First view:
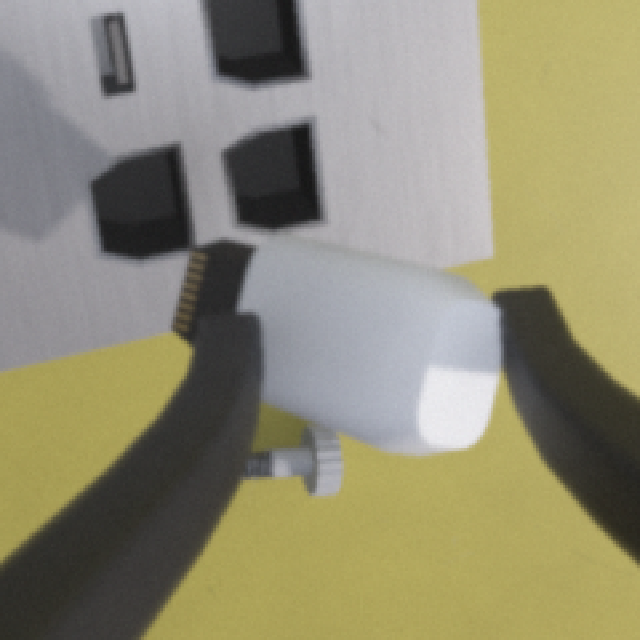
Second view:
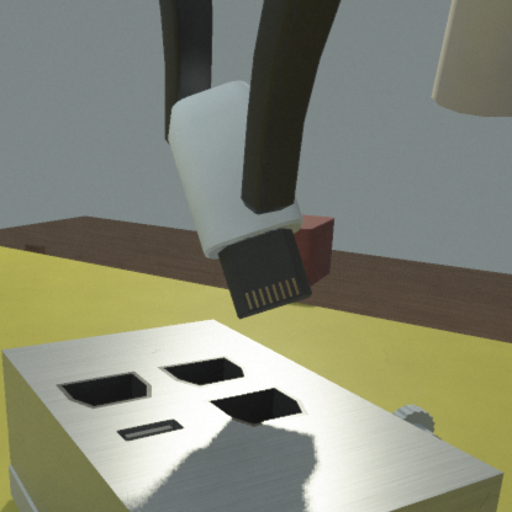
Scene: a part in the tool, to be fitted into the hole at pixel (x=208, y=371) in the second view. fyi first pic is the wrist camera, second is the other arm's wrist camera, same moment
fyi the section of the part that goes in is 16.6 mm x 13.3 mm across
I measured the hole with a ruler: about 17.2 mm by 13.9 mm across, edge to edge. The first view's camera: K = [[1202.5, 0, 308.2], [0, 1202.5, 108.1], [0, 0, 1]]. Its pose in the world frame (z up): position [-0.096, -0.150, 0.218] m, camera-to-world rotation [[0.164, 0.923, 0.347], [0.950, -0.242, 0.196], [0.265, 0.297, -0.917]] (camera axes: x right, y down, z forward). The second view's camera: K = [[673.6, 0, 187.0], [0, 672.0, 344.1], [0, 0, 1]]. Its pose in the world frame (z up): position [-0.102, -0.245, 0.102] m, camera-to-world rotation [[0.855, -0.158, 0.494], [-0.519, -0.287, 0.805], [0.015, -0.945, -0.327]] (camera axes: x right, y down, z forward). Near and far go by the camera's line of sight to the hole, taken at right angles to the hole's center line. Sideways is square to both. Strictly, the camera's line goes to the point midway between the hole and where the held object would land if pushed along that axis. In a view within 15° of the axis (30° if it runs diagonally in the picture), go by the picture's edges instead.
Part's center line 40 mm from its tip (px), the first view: (418, 359)
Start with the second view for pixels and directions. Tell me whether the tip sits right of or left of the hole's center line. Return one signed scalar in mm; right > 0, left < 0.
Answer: 14
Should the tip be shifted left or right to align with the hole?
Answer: Left
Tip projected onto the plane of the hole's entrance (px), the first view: (192, 243)
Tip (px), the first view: (215, 295)
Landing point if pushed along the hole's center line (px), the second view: (270, 387)
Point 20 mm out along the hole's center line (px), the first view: (308, 229)
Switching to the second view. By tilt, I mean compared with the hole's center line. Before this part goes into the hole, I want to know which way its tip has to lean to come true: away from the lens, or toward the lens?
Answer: Away from the lens
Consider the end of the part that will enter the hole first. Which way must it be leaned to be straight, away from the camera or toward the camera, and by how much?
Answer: Away from the camera, 21°
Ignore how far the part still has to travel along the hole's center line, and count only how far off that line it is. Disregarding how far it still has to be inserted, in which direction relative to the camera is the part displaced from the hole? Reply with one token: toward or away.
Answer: toward
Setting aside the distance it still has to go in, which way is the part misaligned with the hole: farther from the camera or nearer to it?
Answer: Nearer
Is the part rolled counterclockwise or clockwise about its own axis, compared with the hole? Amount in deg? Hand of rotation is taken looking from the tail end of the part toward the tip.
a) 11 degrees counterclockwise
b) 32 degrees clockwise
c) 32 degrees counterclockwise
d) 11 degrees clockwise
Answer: b
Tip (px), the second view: (274, 306)
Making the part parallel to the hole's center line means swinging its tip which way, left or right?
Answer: Left
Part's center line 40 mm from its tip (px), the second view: (219, 132)
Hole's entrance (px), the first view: (275, 180)
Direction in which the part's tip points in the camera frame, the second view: [0.29, 0.95, -0.05]
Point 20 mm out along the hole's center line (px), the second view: (210, 290)
